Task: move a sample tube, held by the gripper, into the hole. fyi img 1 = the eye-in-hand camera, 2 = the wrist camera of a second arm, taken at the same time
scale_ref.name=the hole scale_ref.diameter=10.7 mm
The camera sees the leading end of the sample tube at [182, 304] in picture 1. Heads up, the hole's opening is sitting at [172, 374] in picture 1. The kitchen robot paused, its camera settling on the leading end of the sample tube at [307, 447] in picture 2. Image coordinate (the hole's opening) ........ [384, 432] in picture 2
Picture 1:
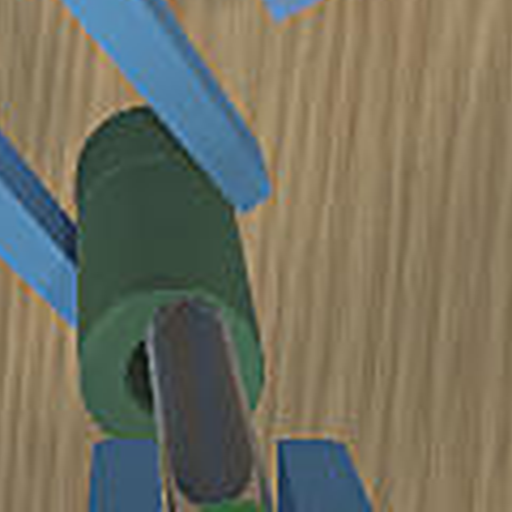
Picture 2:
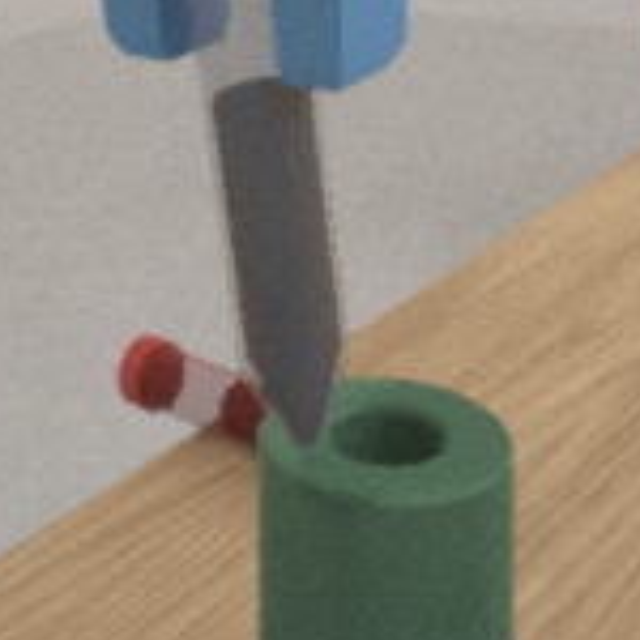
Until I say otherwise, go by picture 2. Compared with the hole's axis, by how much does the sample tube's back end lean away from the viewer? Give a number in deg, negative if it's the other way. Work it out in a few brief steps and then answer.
If it were straight, the sample tube would be seen about 63° from end-on
It's seen about 54° from end-on
Its back end leans 63 - 54 = 9° toward the viewer, so its tip points away from the viewer
Answer: -9
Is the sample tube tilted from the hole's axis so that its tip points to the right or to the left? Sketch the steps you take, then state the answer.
Tip at [307, 447]
30 mm back along its center line: [263, 117]
If it were straight, that would be at [307, 95]
The difference has a component of 40.6 px to the left
At about 11.93 px/mm, that's 40.6 / 11.93 = 3.4 mm
Its back end leans asin(3.4 / 30) = 7° that way, so its tip points to the right
Answer: Right
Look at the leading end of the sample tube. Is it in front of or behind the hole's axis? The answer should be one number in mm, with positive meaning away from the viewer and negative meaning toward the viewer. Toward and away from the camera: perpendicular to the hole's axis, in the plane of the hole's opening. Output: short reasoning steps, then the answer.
Picture 2: tip at [307, 447], hole at [384, 432]
Picture 1: tip at [182, 304], hole at [172, 374]
Let g be the gap along the axis, d the offset away from picture 2's camera, and s the offset to the right in picture 2
s ≈ -6.8 mm
In picture 2 it looks -1.5 mm out along the axis: 0.9 g + 0.44 d + 0.01 s = -1.5
In picture 1 it looks 2.1 mm across the axis (right is positive): 0.44 d - 0.9 s = 2.1
Solving: g = 2.9 mm, d = -9.1 mm
Answer: -9.1
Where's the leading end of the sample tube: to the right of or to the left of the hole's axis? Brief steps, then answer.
Tip at [307, 447], hole at [384, 432]
Gap along the axis ≈ 2.8 mm
Pushed straight in, it lands at [307, 480]
Its miss has a component of 77.6 px to the left
Scale that way ≈ 11.37 px/mm
Offset = 77.6 / 11.37 = 6.8 mm
Answer: Left
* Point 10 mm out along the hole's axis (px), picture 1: [178, 438]
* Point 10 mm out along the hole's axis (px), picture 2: [384, 322]
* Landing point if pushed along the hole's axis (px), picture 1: [180, 288]
